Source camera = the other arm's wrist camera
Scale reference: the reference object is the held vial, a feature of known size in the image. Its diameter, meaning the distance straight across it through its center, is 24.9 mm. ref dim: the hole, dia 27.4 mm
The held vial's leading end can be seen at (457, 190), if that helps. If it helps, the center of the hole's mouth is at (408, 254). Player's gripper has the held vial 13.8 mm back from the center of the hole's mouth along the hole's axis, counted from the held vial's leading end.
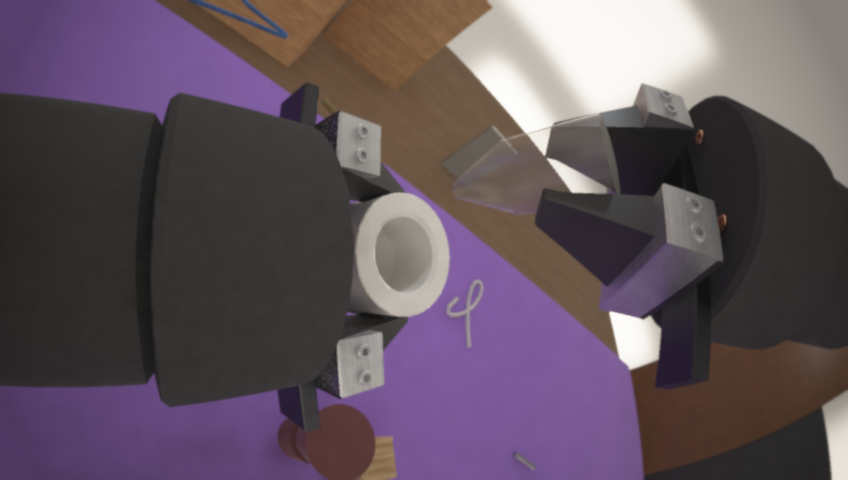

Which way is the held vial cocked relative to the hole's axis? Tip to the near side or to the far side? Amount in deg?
near side, 5 degrees
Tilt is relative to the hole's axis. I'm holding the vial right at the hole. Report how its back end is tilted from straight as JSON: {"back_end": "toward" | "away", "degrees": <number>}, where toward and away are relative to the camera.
{"back_end": "away", "degrees": 5}
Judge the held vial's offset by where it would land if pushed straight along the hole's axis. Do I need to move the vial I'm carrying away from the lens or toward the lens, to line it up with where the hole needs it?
I need to move it toward the lens.
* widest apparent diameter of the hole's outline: 77 px
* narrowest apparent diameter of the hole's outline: 57 px
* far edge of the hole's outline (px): (434, 247)
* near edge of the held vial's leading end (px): (452, 190)
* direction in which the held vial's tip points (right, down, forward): [-0.75, 0.12, 0.65]
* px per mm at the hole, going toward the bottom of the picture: 2.8
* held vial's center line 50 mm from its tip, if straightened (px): (593, 158)
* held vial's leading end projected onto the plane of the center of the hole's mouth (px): (430, 197)
